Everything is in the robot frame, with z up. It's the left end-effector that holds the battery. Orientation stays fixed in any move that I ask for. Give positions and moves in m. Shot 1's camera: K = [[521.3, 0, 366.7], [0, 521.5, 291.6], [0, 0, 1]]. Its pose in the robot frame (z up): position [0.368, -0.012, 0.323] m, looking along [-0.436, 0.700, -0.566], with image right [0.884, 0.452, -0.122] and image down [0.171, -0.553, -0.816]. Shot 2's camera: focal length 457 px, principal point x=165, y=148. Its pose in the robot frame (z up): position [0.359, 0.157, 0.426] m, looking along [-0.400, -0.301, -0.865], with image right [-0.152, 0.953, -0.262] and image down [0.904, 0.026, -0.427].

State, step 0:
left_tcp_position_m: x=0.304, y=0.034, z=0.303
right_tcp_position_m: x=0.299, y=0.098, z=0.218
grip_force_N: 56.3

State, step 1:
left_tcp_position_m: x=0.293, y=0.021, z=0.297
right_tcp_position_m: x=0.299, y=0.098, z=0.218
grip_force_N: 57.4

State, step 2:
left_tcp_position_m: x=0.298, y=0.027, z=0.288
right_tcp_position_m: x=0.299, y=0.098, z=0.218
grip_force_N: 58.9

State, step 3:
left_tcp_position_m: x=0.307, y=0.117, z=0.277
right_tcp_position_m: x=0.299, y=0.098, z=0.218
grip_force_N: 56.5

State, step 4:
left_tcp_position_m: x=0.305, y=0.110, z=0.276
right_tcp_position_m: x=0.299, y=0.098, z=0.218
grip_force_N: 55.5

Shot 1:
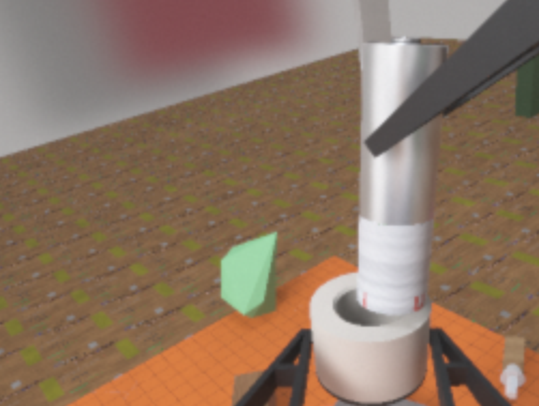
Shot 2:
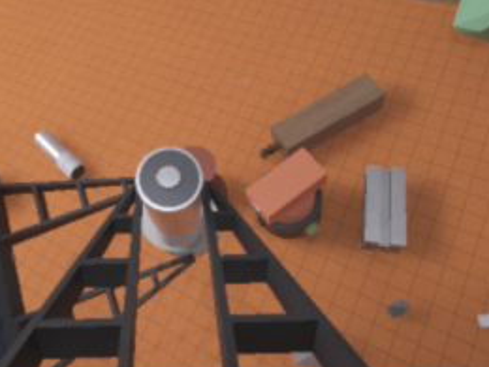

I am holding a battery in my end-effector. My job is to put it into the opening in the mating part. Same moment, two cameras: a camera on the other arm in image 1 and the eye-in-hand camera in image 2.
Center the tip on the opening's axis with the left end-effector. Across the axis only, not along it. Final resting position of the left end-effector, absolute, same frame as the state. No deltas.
x=0.298, y=0.108, z=0.277
